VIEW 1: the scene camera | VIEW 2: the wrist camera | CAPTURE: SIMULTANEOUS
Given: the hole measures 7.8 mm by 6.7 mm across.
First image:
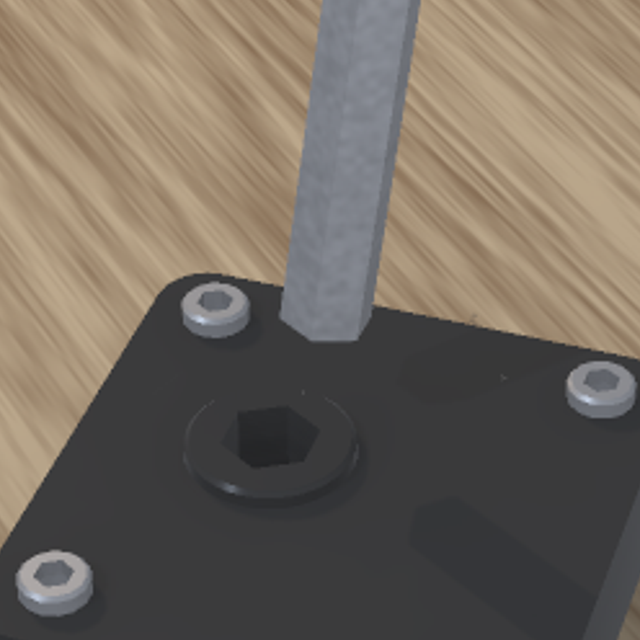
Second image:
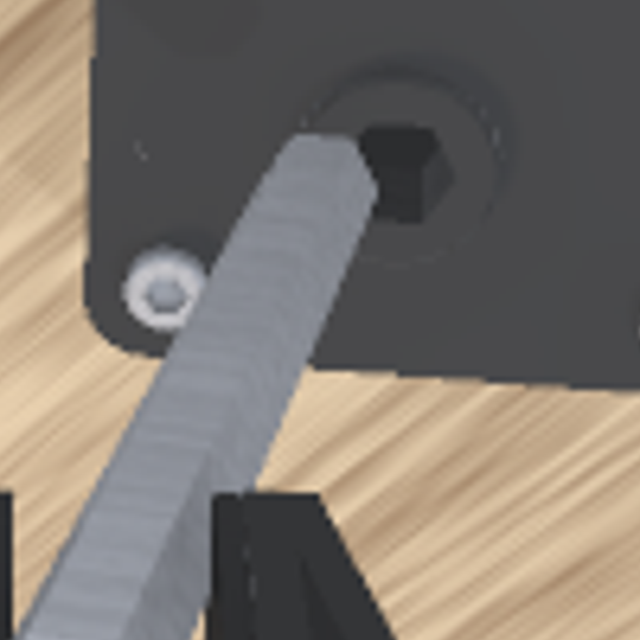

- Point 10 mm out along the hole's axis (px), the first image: (267, 334)
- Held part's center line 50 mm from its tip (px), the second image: (148, 541)
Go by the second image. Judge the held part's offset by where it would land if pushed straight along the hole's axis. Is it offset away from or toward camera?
Toward
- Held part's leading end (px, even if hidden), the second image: (321, 182)
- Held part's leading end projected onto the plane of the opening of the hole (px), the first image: (325, 406)
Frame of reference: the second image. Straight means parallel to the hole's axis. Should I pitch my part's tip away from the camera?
No.
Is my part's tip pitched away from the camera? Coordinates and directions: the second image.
Yes.
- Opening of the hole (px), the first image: (270, 436)
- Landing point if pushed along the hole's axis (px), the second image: (325, 127)
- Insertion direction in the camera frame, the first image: [-0.02, 0.74, 0.67]
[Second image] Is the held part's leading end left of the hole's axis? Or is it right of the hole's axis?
Left
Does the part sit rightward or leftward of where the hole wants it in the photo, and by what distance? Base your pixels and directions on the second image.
Leftward, 4.6 mm
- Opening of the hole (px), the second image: (396, 174)
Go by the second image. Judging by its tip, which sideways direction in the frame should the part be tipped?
Left
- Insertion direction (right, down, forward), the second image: [0.10, -0.44, 0.89]
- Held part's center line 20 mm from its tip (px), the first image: (359, 87)
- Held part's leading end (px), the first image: (324, 322)
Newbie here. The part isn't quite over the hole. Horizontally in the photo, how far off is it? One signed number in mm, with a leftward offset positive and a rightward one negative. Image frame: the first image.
-4.3 mm
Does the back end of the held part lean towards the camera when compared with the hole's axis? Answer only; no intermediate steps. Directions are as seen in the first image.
No
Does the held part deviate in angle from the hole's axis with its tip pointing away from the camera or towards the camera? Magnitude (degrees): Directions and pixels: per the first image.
Towards, 5.2°
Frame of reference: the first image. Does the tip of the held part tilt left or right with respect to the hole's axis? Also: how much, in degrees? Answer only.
Left, 7.5°
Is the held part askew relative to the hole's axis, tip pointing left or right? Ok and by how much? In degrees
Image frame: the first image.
Left, 7.5°
